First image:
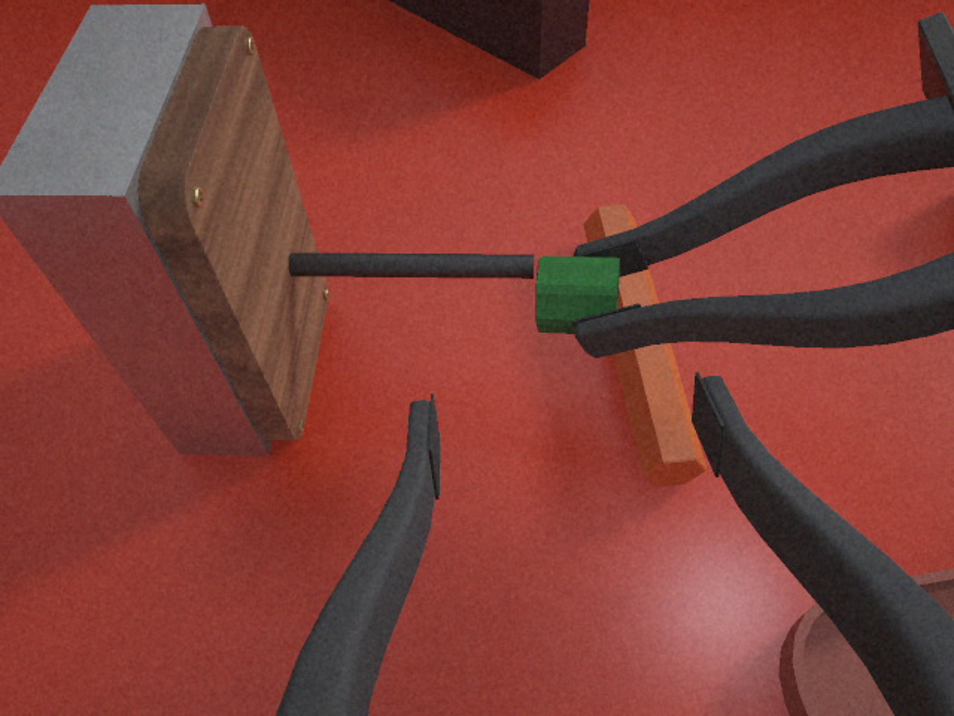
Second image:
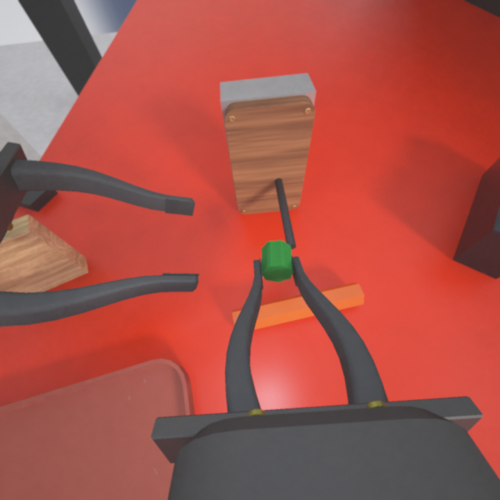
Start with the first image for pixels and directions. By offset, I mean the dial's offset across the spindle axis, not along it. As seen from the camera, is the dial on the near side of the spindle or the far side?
near
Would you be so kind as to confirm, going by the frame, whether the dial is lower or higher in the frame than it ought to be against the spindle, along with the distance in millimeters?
Lower, 7 mm
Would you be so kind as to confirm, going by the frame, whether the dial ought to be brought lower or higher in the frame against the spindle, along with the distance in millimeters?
Higher, 7 mm
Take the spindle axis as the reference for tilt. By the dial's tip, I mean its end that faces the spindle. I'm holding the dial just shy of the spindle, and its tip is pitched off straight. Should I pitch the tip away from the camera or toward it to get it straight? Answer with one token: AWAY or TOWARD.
TOWARD
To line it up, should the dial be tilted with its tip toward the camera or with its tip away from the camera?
Tilt it 8° with its tip toward the camera.
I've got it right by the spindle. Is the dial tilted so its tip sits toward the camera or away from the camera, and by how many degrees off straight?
Tip away from the camera, 8°
